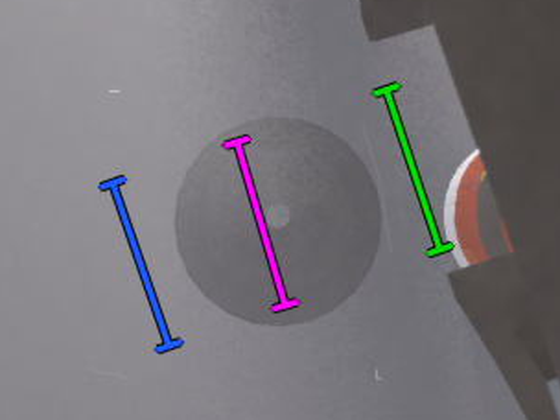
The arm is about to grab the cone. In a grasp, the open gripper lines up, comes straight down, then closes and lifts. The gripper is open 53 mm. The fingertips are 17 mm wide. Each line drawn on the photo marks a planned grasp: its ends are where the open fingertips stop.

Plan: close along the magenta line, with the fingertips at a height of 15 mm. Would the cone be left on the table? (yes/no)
yes
